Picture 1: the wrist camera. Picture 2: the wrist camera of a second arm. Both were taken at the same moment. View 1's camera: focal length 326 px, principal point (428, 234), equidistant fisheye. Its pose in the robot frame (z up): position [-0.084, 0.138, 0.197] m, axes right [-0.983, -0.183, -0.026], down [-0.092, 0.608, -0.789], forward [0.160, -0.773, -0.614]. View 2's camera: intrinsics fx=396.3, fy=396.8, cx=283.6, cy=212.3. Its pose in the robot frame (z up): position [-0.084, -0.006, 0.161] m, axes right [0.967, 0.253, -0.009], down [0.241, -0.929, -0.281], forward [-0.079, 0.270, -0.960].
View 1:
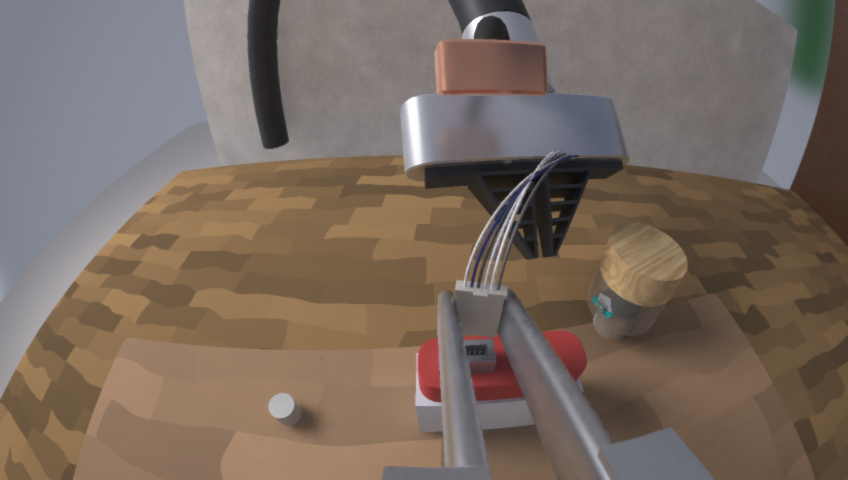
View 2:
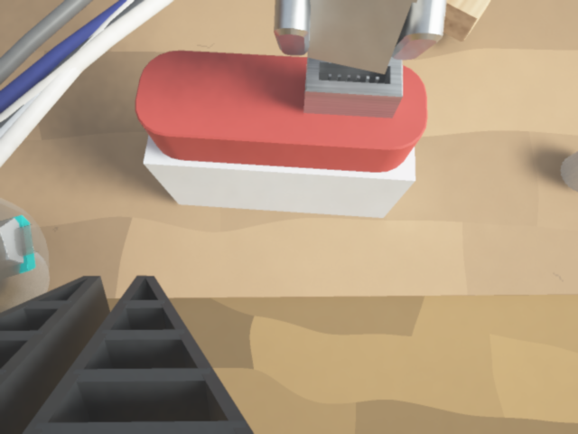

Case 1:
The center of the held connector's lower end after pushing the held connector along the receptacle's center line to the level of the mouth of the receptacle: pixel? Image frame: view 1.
(473, 343)
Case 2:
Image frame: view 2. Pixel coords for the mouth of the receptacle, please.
(354, 73)
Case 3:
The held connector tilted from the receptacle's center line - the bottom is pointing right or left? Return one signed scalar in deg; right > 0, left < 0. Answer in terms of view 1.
-1
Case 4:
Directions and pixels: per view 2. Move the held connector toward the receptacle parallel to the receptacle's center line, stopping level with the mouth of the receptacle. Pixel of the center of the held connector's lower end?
(342, 83)
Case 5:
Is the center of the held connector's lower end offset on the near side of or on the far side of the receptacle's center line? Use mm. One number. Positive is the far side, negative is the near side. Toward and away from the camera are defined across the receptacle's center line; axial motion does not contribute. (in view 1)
3.9
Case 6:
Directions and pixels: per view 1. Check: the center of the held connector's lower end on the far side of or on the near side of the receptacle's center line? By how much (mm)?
3.9 mm to the far side
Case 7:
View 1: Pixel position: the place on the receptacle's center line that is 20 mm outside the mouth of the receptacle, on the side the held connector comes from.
(470, 324)
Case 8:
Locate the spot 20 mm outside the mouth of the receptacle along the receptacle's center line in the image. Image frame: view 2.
(370, 14)
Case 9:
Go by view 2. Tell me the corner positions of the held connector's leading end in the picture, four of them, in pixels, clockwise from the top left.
(313, 39), (389, 55), (384, 75), (308, 58)
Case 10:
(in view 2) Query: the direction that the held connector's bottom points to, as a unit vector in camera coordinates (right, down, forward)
[0.04, 0.21, 0.98]
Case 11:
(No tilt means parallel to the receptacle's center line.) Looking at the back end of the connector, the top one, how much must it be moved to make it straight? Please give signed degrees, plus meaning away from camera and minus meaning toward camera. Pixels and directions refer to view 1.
-5°
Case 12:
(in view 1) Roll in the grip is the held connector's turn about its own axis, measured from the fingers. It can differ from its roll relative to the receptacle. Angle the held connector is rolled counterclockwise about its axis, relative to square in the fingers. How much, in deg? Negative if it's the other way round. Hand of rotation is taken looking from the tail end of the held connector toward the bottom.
-11
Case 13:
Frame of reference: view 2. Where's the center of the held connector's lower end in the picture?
(348, 57)
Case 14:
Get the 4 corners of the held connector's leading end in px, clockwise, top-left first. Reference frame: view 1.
(455, 324), (496, 328), (495, 337), (453, 332)
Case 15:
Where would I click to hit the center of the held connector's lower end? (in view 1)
(475, 330)
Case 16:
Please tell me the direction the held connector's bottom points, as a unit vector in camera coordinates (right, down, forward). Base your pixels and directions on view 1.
[0.00, 0.83, 0.55]
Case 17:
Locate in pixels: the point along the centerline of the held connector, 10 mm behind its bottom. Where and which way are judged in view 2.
(354, 28)
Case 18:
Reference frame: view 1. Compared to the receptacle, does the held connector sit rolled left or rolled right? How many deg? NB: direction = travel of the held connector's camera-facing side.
11° left
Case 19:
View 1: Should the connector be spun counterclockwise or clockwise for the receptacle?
Counterclockwise
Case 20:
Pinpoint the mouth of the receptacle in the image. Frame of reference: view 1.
(467, 350)
